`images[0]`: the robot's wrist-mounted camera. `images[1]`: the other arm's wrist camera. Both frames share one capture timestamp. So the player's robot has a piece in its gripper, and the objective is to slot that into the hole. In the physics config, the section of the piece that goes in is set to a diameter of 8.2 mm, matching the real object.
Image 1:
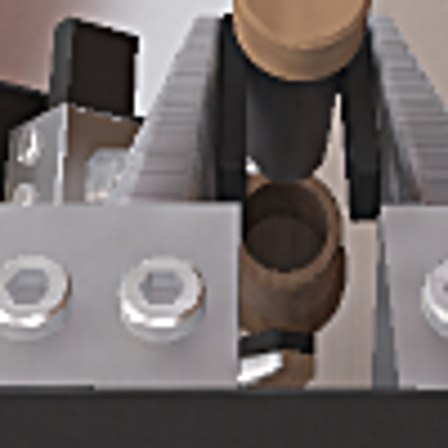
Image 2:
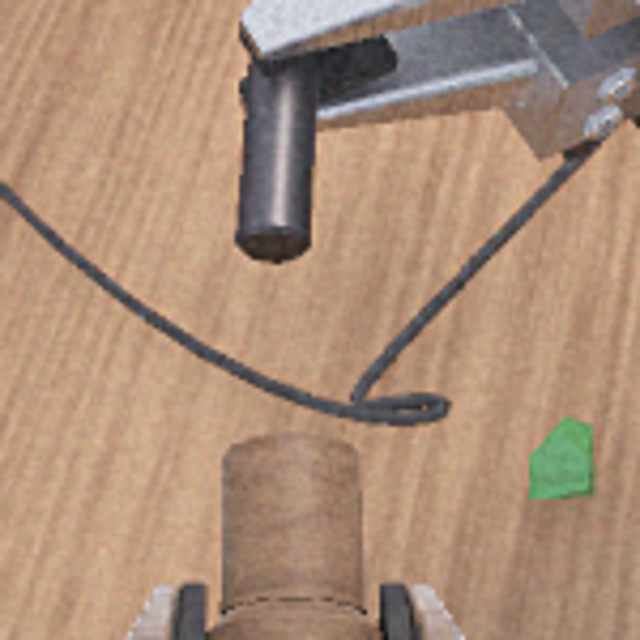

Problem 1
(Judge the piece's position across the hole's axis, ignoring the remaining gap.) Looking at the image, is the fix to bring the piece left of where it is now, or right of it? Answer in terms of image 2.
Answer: The fix is to bring it right.
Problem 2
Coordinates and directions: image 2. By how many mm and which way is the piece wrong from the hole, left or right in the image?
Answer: 2 mm left
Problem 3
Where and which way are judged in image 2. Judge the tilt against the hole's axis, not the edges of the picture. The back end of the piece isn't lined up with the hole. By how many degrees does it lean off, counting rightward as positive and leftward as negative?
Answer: +3.5°
